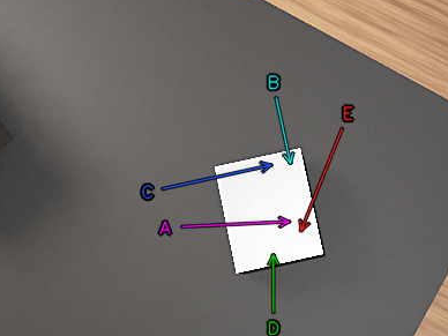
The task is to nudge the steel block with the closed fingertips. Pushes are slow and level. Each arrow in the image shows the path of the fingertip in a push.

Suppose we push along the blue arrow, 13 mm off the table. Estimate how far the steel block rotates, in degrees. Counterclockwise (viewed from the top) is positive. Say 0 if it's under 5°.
-40
